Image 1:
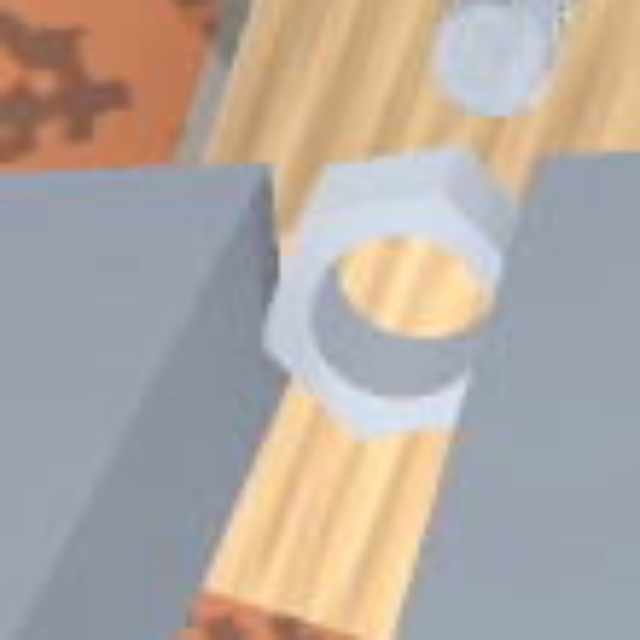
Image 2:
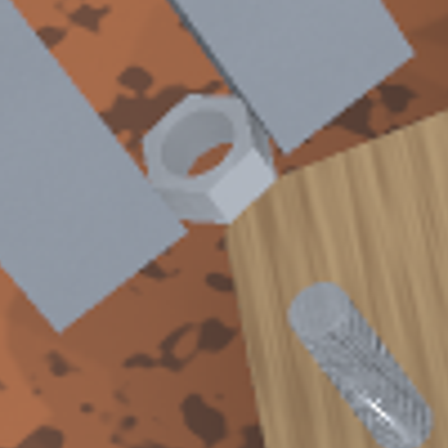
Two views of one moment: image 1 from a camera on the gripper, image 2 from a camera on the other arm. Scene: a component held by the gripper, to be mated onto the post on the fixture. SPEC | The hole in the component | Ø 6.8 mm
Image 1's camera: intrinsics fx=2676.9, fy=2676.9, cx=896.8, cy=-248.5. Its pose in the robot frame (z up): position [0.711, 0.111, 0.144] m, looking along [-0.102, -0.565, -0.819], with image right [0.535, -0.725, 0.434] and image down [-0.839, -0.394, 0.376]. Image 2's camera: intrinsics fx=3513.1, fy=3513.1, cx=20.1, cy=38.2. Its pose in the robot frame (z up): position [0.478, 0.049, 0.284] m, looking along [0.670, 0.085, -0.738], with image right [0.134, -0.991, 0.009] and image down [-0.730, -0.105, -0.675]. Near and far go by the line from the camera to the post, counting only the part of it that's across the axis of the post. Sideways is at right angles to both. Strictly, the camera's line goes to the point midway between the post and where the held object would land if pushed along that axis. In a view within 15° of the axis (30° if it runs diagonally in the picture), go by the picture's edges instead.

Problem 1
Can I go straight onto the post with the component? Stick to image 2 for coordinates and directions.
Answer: Yes. It's lined up and straight, so guide it straight on.
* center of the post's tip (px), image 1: (488, 63)
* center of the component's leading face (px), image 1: (420, 260)
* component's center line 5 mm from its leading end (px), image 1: (399, 317)
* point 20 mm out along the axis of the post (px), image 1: (422, 242)
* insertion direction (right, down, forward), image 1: [-0.01, -0.25, 0.97]
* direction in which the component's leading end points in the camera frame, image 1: [-0.01, -0.25, 0.97]
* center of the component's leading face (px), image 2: (221, 176)
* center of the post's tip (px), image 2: (317, 308)
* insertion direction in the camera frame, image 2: [0.44, 0.57, 0.69]
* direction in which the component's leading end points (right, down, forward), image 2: [0.44, 0.57, 0.69]
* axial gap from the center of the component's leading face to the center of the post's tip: 2.18 cm
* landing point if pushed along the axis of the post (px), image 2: (319, 307)
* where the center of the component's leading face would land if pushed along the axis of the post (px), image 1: (493, 63)
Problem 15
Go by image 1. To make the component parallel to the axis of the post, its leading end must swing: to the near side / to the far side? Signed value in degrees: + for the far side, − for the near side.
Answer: 0
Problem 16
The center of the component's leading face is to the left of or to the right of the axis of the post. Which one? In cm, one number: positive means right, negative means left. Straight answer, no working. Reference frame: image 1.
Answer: 0.02
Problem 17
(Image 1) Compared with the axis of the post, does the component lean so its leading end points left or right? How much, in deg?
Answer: 0°
